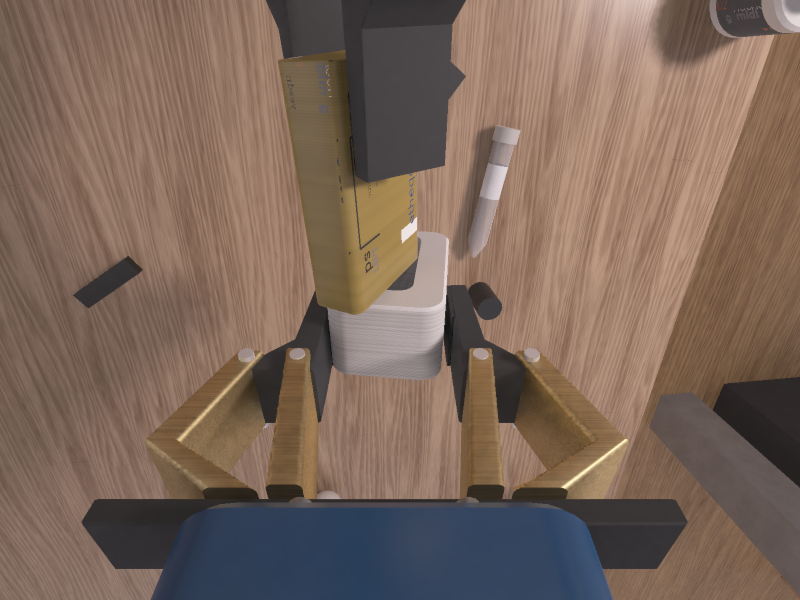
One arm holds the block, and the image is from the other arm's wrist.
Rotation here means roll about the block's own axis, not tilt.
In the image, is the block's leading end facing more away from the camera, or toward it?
away

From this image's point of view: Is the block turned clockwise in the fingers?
no

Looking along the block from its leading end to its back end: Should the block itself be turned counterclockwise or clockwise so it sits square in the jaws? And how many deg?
counterclockwise, 31.6°

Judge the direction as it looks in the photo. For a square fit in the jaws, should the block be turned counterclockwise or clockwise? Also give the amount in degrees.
clockwise, 31.6°
